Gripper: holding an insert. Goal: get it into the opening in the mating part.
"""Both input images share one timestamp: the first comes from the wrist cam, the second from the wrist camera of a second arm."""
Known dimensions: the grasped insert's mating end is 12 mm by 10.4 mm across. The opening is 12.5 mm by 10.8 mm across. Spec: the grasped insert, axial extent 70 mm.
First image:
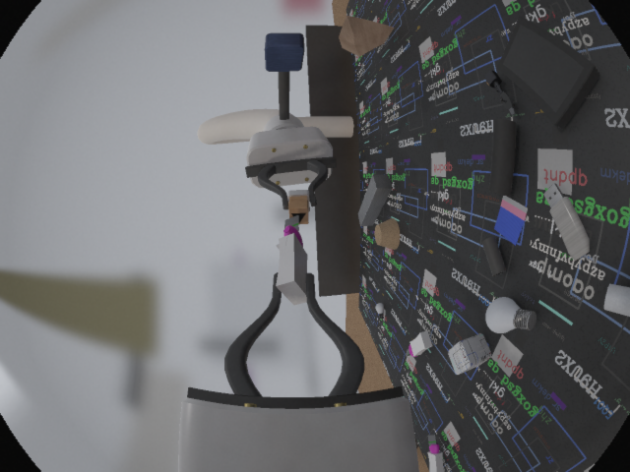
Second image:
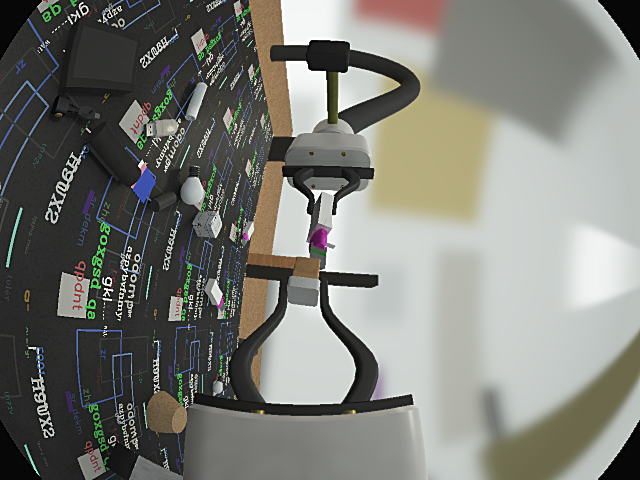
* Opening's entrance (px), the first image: (299, 216)
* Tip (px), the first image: (293, 220)
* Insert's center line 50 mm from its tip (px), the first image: (293, 268)
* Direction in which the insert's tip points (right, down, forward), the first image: [-0.07, -0.66, 0.75]
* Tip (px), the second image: (314, 268)
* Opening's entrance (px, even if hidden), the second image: (308, 265)
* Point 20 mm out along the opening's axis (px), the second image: (311, 244)
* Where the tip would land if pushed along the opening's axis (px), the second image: (314, 269)
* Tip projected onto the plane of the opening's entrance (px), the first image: (293, 219)
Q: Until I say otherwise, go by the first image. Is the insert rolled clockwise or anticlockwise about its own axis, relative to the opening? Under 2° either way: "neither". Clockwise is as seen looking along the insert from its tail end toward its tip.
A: Anticlockwise
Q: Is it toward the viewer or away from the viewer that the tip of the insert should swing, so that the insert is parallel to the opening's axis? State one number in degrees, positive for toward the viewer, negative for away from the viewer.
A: 3
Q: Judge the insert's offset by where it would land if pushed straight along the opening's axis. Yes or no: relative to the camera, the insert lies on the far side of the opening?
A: Yes
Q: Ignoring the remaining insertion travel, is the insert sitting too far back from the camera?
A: Yes.
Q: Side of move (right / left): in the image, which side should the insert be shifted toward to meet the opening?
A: Right
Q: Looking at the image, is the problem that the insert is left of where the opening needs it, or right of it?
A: It's left of it.
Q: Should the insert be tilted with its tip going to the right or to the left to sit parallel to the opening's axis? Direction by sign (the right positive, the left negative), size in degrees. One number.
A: 1
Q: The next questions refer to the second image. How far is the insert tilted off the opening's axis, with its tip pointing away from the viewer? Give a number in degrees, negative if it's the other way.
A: 3
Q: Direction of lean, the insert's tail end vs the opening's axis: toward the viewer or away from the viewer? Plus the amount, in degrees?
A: Toward, 3°
